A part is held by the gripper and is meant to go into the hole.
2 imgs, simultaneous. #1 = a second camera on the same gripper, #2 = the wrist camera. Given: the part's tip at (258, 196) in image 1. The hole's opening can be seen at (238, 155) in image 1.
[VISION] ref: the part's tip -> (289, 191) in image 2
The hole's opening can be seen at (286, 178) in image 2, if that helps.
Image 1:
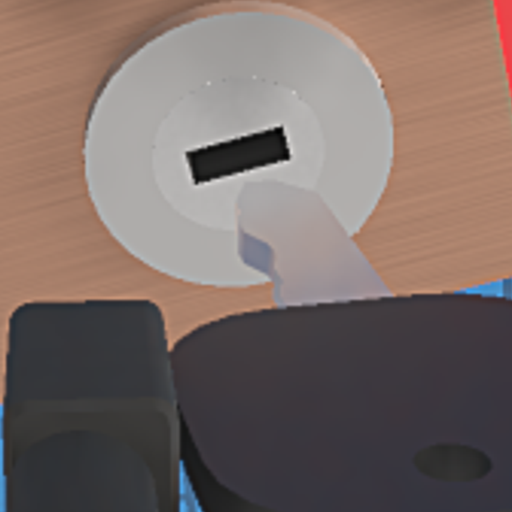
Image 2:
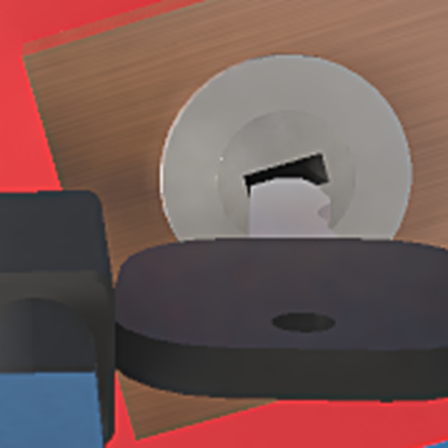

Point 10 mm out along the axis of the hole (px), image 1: (250, 219)
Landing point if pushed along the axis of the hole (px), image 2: (276, 181)
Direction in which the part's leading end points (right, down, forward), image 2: [0.19, -0.27, 0.94]

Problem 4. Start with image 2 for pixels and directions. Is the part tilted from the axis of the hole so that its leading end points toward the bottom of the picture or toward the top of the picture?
Up

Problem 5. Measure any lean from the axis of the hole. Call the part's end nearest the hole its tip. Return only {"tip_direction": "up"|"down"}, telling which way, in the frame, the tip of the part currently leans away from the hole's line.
{"tip_direction": "up"}
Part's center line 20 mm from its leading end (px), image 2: (294, 253)
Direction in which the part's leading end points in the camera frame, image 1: [-0.10, -0.45, 0.89]
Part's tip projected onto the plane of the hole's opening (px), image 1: (250, 152)
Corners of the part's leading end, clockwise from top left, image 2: (277, 178), (301, 178), (301, 204), (277, 204)
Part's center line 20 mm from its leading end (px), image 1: (335, 313)

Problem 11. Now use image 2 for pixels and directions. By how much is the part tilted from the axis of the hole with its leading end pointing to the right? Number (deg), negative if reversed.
8

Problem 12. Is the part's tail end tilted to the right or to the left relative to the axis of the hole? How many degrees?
8° left
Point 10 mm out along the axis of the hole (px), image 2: (305, 193)

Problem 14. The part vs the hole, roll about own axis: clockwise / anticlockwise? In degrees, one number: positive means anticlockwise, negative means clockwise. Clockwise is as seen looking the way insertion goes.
-15

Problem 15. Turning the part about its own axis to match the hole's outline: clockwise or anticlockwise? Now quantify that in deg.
15° anticlockwise

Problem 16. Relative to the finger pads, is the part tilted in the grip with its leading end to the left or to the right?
Right

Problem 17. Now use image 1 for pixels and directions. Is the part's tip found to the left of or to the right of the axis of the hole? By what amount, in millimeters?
1 mm right

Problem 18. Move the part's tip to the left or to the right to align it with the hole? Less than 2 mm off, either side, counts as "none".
none
